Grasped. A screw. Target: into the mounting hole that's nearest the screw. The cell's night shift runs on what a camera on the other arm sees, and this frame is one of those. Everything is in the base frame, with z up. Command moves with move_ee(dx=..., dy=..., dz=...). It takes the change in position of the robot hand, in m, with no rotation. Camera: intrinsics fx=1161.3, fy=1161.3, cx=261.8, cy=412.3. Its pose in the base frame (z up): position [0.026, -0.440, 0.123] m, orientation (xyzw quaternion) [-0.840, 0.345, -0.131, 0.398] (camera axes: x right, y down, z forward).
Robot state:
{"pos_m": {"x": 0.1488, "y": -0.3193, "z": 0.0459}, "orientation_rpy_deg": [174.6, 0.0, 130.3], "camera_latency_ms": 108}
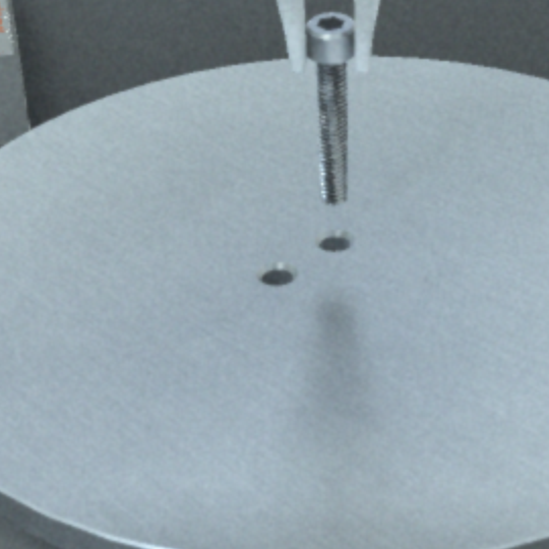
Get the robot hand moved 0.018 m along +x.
move_ee(dx=0.0180, dy=0.0000, dz=0.0000)
